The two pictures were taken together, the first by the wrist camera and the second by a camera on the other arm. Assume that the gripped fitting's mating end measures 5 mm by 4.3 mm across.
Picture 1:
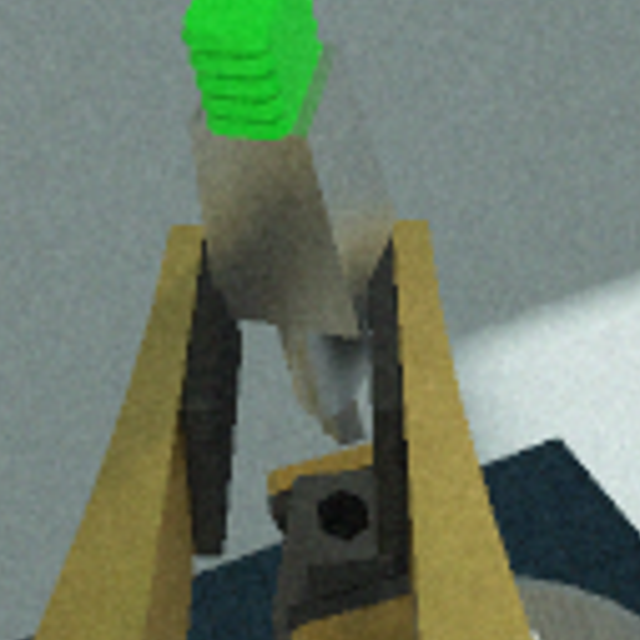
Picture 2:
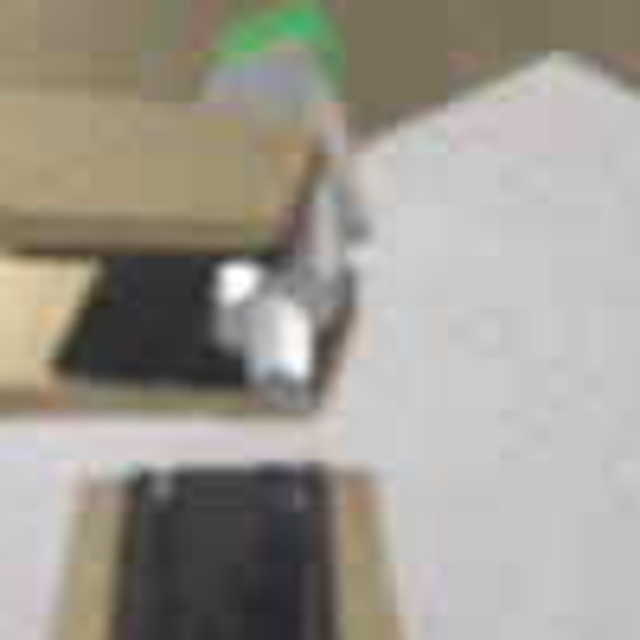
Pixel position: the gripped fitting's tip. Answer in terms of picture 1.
(347, 425)
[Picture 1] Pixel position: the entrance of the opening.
(343, 515)
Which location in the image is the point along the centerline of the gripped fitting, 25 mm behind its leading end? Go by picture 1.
(310, 272)
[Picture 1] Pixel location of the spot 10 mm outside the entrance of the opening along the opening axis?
(353, 461)
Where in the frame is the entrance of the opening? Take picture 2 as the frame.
(231, 499)
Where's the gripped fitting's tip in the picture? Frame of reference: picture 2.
(279, 391)
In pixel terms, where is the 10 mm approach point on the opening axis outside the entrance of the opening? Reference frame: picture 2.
(229, 394)
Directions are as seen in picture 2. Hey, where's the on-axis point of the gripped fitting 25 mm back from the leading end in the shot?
(277, 219)
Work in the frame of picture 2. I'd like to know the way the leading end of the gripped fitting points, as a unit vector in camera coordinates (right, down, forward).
[-0.04, 0.44, -0.90]
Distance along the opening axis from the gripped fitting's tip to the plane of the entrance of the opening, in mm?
10.0 mm
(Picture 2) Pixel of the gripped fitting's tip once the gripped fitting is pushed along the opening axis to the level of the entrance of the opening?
(283, 496)
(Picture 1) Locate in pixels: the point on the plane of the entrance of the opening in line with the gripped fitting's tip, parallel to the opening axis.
(337, 479)
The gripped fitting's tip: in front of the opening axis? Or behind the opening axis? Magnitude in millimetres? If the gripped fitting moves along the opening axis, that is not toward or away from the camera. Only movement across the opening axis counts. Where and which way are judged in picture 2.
In front, 0.2 mm
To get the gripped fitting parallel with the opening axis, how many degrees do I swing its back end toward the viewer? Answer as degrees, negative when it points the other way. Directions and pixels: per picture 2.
+14
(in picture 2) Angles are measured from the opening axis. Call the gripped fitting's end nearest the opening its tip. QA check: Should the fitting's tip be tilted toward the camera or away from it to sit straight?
The tip should be tilted 14° away from the camera.
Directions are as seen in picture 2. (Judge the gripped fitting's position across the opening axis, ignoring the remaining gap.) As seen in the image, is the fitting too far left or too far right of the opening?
Too far right
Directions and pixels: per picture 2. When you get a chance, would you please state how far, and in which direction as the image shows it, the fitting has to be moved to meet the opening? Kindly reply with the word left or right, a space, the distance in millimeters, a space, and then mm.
left 3.9 mm
